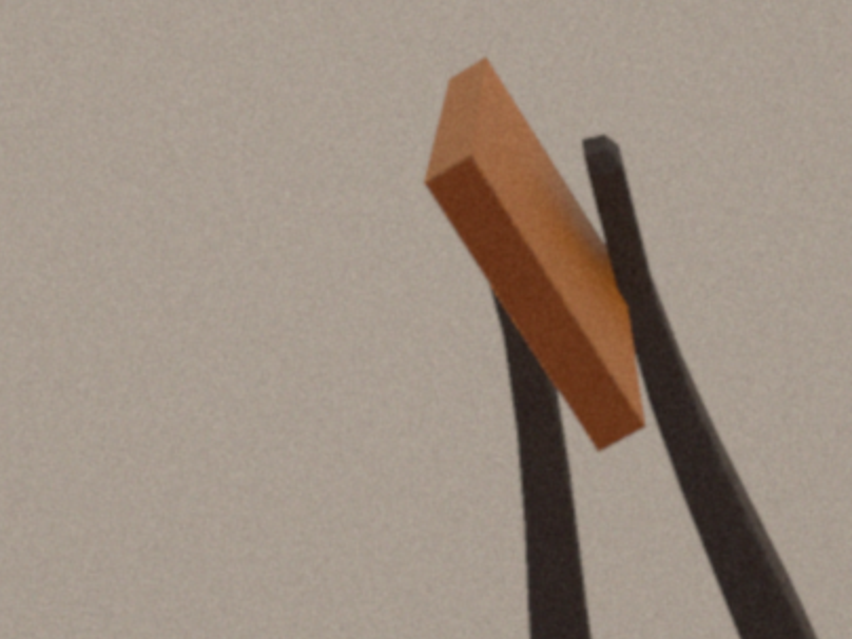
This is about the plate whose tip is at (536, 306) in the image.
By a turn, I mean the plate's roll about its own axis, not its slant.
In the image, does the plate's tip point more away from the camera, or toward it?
Toward
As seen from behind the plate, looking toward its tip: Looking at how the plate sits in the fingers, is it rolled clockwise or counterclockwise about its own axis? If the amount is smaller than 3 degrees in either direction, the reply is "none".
Clockwise
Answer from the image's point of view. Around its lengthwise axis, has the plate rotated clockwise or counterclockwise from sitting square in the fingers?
Counterclockwise
